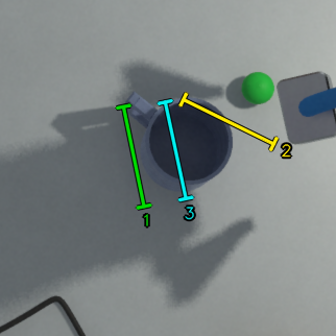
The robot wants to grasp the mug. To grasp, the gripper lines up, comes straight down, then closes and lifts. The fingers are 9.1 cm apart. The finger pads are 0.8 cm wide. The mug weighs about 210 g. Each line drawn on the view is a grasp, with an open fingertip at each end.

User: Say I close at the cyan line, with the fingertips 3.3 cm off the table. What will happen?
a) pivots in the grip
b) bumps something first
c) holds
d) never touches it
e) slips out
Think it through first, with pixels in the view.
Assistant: Open fingertips: (165, 102) and (185, 198)
Way in: clear.
The fingers overlap it by 5.5 cm from their tips.
Width at the pads: 7.4 cm
Once gripped, the pads press on it about 10° from head-on.
Weight: about 210 g
Center of mass: (178, 142), 0.7 cm horizontally from the middle of where it's gripped
The pads can hold that.
Answer: c
